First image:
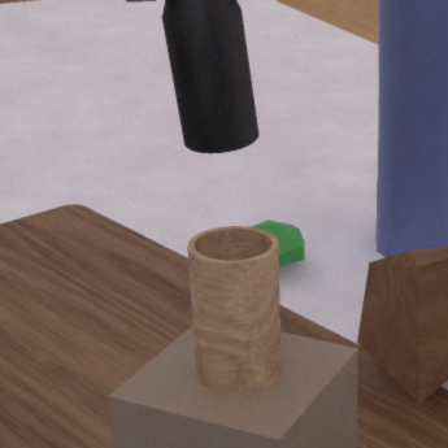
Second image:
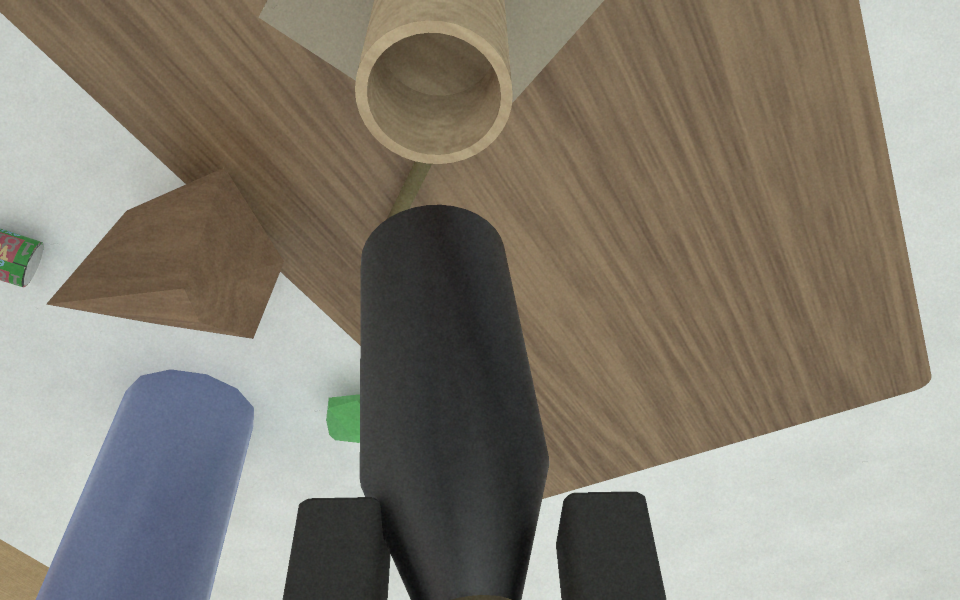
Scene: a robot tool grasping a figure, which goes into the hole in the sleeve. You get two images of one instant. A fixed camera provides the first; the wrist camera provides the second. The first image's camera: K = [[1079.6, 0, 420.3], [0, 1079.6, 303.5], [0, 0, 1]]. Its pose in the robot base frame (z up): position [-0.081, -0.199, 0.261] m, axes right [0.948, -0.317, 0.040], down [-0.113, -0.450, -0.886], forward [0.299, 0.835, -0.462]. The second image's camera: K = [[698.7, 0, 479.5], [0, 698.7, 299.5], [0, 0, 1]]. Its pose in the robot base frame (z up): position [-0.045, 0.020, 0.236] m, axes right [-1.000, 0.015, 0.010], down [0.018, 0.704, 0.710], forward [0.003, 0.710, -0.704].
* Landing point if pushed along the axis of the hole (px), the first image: (226, 228)
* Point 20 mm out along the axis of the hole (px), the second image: (429, 171)
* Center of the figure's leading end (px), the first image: (222, 140)
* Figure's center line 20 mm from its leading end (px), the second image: (444, 368)
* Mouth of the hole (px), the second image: (434, 97)
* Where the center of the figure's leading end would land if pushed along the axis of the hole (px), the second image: (439, 155)
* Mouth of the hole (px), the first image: (233, 243)

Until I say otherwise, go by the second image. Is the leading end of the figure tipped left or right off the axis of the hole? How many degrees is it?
6° left

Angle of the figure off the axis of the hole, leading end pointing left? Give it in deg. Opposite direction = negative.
6
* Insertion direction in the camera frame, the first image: [-0.04, 0.89, 0.46]
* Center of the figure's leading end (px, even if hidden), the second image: (433, 259)

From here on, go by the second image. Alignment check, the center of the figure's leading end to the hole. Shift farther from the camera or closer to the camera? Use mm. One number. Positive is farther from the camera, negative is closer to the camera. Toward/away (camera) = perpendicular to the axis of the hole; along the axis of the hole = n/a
-11

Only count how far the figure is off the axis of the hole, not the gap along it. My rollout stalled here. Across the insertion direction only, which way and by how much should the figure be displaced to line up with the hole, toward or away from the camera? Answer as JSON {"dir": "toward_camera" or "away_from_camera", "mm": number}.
{"dir": "toward_camera", "mm": 11}

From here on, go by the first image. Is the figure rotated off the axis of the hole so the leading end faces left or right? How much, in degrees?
6° right

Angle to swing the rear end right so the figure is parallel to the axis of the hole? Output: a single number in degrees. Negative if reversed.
6
